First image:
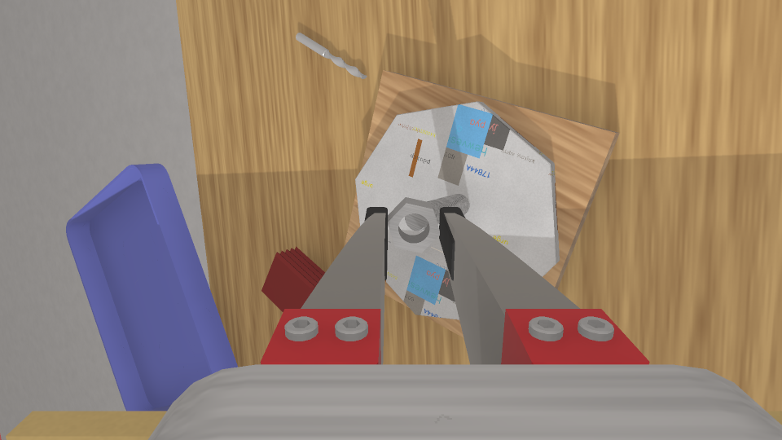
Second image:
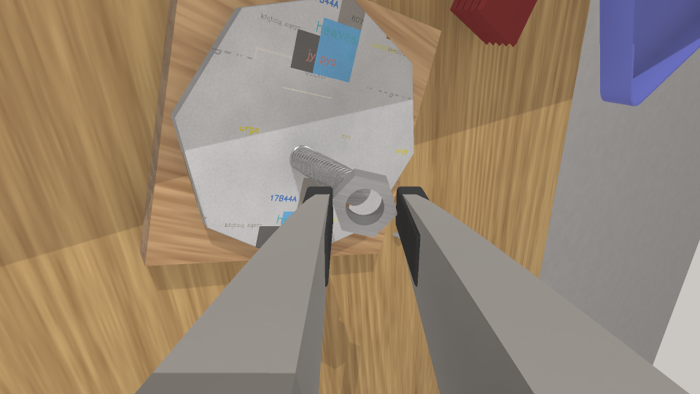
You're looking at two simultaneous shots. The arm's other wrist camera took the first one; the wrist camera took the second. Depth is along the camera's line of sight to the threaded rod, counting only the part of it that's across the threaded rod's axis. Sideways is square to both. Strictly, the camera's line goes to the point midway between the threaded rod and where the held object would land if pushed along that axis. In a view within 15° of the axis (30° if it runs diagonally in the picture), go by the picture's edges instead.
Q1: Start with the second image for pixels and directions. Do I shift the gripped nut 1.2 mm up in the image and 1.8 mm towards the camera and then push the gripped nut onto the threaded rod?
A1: Not yet. That move goes the wrong way. Swing the gripped nut's rear end 14° up in the image and 31° away from the camera, pivoting on its leading end. Move the gripped nut 1.2 mm up in the image and 1.8 mm away from the camera. Then guide it straight on.
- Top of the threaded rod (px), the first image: (415,218)
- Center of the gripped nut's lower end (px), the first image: (412,221)
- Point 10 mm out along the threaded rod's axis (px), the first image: (403,221)
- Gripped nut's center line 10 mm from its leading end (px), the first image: (414,228)
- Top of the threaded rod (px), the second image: (358,191)
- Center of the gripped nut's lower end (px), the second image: (363,197)
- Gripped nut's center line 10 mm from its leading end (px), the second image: (364,207)
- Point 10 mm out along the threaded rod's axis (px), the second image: (375,200)
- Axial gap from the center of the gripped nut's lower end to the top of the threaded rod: 6.0 mm
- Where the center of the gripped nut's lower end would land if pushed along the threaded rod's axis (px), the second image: (354,192)
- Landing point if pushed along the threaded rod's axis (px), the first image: (419,218)
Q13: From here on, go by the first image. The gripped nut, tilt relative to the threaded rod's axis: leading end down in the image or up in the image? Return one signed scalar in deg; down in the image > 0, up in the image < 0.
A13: -17
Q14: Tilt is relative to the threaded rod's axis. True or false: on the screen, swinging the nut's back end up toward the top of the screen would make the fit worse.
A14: False
